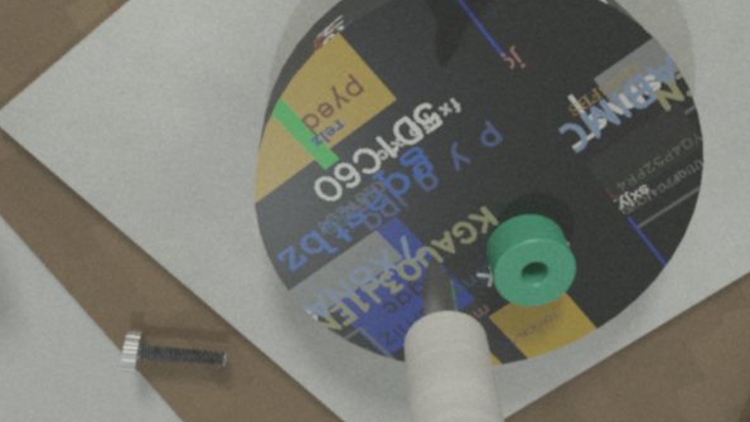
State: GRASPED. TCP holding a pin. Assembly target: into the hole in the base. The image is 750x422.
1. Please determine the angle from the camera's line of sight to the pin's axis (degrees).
36
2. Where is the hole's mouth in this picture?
[535, 274]
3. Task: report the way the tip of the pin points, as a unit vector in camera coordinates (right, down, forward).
[-0.04, -0.44, 0.90]
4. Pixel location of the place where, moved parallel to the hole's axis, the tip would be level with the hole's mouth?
[419, 184]
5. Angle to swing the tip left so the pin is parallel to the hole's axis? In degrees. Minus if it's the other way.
1
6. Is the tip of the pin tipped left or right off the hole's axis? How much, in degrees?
1° right
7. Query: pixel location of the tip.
[432, 257]
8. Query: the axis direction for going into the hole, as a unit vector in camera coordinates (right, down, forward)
[-0.07, -0.45, 0.89]
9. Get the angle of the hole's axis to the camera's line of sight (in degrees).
39
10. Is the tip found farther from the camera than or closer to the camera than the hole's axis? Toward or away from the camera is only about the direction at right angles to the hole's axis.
closer
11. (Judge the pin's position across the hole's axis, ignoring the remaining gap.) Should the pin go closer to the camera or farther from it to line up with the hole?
Farther
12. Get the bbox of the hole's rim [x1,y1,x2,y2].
[522, 263, 548, 285]
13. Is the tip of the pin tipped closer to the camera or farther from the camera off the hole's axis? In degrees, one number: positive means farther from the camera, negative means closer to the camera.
1
